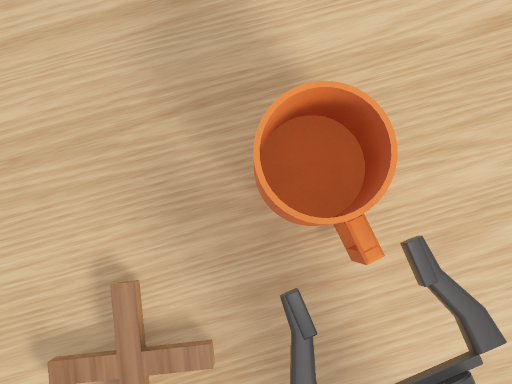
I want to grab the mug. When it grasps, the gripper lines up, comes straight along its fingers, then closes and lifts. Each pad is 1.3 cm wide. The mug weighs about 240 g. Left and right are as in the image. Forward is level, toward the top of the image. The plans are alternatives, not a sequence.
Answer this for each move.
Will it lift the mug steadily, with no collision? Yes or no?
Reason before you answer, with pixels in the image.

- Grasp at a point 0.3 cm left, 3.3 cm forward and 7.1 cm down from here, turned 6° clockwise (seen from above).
Open fingertips: (284, 222) and (375, 194)
Their height above the table: 4.1 cm
Way in: clear.
The fingers overlap it by 3.7 cm from their tips.
Width at the pads: 4.8 cm
Once gripped, the pads press on it head-on.
Weight: about 240 g
Center of mass: (321, 170)
The pads can hold that.
Answer: Yes

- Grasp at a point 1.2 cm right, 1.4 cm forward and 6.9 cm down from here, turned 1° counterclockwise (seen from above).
Open fingertips: (310, 258) and (398, 219)
Their height above the table: 4.3 cm
Way in: clear.
The fingers overlap it by 1.4 cm from their tips.
Width at the pads: 1.1 cm
Once gripped, the pads press on it head-on.
Weight: about 240 g
Center of mass: (321, 170)
The pads can hold that.
Answer: Yes
